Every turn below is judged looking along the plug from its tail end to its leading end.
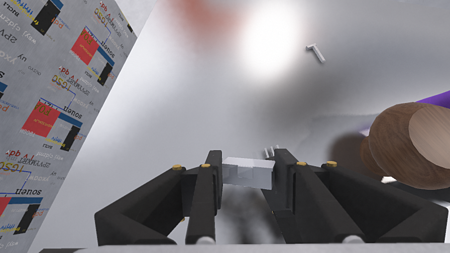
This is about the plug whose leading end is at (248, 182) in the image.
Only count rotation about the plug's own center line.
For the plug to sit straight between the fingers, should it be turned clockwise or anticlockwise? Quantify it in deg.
anticlockwise, 19°
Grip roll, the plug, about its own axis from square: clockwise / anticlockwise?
clockwise
